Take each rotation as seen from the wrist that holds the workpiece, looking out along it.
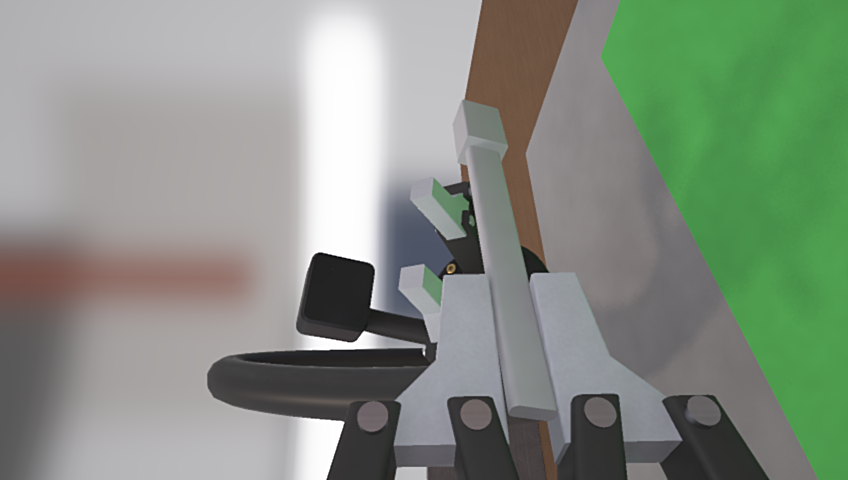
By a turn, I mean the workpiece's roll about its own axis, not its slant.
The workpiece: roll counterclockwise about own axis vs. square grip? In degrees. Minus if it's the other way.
-17
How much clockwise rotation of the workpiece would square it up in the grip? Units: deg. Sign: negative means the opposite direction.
-17
